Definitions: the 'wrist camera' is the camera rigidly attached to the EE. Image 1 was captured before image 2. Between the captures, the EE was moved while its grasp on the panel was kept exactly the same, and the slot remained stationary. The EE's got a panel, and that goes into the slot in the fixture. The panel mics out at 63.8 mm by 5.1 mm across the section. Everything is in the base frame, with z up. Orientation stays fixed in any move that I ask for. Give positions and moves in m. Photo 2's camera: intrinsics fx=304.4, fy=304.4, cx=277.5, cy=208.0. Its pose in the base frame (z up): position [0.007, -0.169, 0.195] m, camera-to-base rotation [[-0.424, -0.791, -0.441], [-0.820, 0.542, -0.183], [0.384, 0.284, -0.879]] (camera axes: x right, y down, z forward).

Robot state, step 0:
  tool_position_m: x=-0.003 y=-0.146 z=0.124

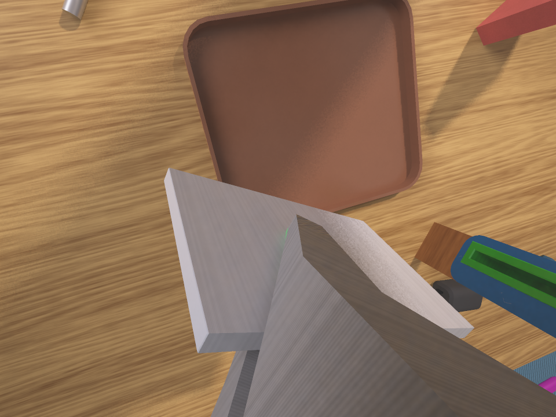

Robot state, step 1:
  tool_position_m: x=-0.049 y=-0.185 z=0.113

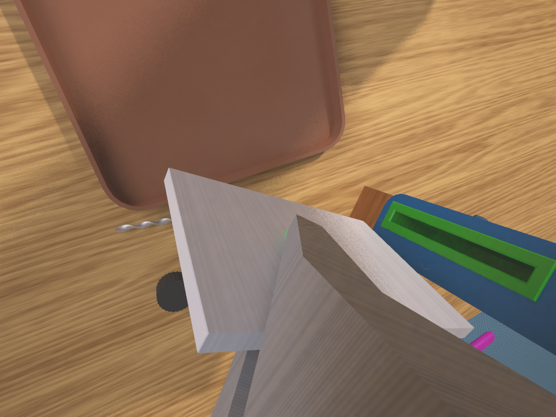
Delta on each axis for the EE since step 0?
x=-0.046 y=-0.039 z=-0.011
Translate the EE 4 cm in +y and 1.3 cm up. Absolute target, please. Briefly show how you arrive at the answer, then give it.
Now at x=-0.049 y=-0.185 z=0.113
Move by x=0.000 y=0.040 z=0.013
x: -0.049 + 0.000 = -0.049
y: -0.185 + 0.040 = -0.145
z: 0.113 + 0.013 = 0.126
=> x=-0.049 y=-0.145 z=0.126
